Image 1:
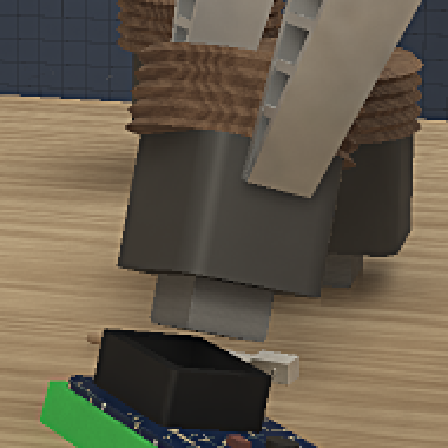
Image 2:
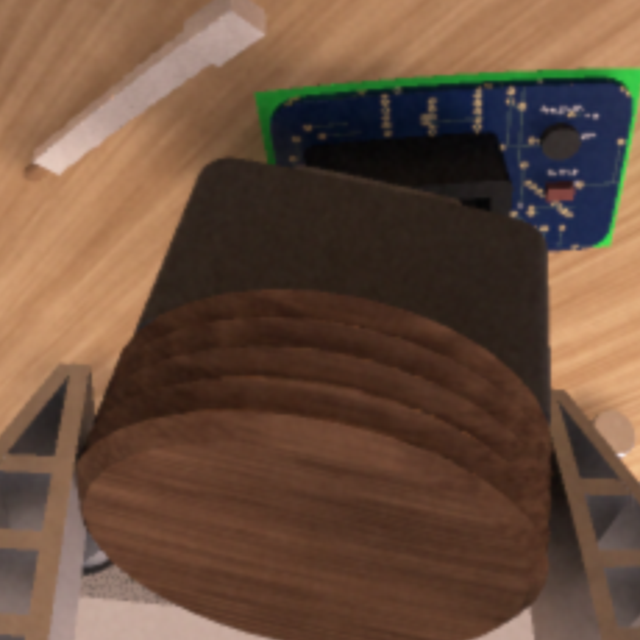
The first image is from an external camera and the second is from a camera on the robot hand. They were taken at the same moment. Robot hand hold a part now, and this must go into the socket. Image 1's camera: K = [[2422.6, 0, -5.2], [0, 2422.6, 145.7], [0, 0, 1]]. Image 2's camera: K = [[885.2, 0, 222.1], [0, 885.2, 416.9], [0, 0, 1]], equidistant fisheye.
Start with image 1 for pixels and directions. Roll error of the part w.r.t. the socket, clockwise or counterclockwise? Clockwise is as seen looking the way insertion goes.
clockwise
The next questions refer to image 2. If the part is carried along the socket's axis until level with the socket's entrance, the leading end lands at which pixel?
[367, 210]
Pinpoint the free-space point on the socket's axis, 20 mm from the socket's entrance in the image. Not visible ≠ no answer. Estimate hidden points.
[425, 335]
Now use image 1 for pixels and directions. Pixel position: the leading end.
[206, 333]
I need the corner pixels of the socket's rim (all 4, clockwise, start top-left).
[121, 333], [194, 339], [254, 372], [179, 366]
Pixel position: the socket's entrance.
[186, 352]
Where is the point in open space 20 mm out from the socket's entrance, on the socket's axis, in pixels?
[204, 265]
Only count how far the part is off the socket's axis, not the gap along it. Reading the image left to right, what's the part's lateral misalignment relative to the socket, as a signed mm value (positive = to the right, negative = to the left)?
+3 mm
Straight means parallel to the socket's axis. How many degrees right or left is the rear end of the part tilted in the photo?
2° left.
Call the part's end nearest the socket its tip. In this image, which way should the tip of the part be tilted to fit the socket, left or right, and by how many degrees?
Left, 2 degrees
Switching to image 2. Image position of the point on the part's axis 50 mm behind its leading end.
[319, 483]
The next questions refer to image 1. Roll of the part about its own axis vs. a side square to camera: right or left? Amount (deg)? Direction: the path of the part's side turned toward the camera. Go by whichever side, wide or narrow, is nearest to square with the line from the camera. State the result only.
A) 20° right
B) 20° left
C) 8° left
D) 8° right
A
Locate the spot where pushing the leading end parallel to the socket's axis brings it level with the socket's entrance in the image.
[203, 346]
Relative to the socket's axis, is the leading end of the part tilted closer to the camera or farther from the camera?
closer
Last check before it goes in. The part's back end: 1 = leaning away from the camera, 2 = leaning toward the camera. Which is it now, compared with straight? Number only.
1
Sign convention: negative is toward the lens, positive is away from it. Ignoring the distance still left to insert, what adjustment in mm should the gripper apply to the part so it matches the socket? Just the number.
-11
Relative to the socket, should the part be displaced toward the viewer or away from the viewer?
Toward the viewer
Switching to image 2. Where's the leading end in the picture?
[368, 224]
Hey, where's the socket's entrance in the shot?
[411, 243]
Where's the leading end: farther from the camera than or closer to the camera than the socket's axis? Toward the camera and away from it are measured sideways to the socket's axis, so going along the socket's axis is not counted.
closer
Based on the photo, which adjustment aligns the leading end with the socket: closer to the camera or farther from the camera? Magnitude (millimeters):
farther, 9 mm
